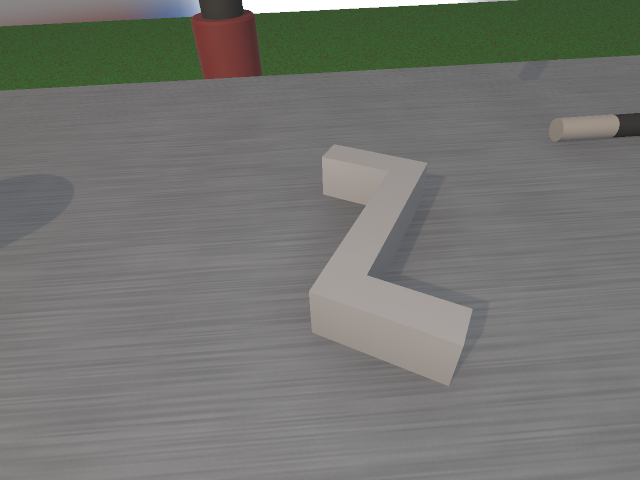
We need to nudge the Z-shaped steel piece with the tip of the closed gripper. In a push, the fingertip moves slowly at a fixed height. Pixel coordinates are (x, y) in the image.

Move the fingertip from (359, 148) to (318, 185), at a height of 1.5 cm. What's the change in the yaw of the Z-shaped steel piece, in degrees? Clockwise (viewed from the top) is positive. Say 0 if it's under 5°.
-18
